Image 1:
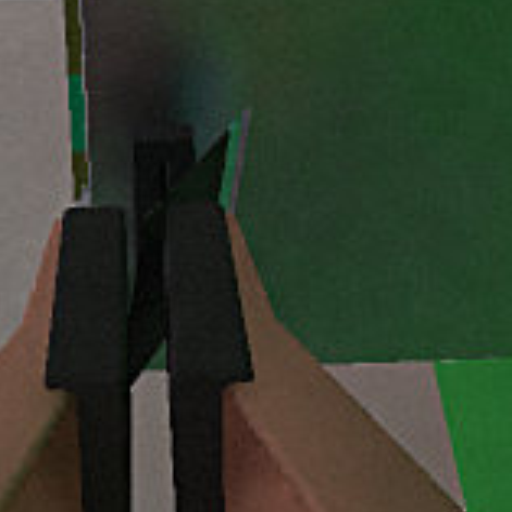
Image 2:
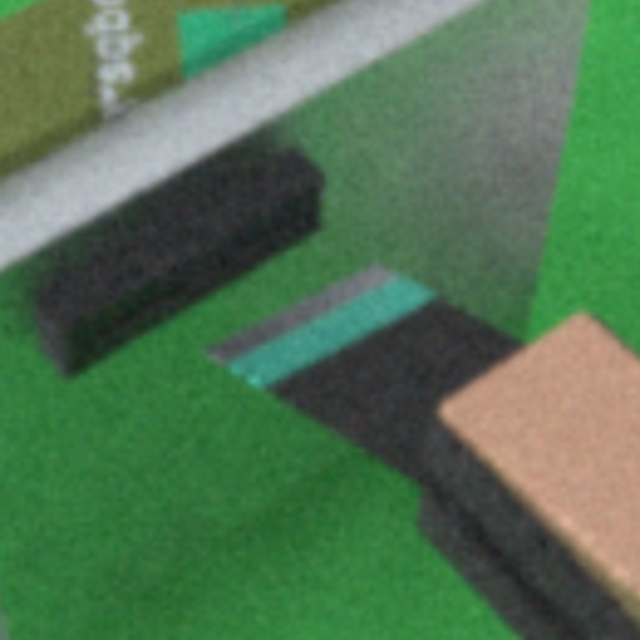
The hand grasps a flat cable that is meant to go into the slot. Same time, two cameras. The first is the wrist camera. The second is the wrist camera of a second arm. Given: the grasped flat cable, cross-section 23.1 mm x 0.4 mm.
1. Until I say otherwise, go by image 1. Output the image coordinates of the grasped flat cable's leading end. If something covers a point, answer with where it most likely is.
[237, 182]
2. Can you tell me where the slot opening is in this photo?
[165, 239]
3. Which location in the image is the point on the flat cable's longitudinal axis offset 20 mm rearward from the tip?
[192, 237]
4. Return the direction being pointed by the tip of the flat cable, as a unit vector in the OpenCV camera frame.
[0.34, -0.24, 0.91]
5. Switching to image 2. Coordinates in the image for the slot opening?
[200, 277]
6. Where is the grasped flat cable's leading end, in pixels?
[292, 307]
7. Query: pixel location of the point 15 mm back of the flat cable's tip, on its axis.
[385, 359]
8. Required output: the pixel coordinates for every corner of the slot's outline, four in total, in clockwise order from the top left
[100, 333], [294, 219], [294, 225], [101, 339]
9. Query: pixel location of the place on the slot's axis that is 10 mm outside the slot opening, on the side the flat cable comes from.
[261, 343]
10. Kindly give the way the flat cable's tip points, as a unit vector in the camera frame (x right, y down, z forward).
[-0.66, -0.35, 0.67]
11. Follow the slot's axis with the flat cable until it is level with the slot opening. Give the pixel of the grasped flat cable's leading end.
[278, 292]
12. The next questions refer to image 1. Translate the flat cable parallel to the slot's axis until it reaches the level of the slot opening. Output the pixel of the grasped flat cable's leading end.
[236, 174]
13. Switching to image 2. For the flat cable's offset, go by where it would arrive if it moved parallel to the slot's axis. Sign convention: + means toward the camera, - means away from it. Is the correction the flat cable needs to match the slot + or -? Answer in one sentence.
The correction is +.
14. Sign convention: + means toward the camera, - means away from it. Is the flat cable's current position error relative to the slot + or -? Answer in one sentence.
The error is -.
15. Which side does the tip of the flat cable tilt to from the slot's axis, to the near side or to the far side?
far side
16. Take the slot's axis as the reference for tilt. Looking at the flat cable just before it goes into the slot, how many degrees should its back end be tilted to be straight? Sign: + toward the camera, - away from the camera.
-19°
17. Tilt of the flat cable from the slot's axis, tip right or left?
left
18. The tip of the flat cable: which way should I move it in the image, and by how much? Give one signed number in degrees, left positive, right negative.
-12°
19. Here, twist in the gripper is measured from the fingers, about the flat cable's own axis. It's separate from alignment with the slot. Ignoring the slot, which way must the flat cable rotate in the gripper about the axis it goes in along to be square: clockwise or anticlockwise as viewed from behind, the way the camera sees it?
anticlockwise
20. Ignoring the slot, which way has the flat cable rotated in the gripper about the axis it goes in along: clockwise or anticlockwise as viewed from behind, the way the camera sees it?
clockwise
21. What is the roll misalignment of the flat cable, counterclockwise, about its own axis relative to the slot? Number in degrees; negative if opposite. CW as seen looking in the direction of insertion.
-9
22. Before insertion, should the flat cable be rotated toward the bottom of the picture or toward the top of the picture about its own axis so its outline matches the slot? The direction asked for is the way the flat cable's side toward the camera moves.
down
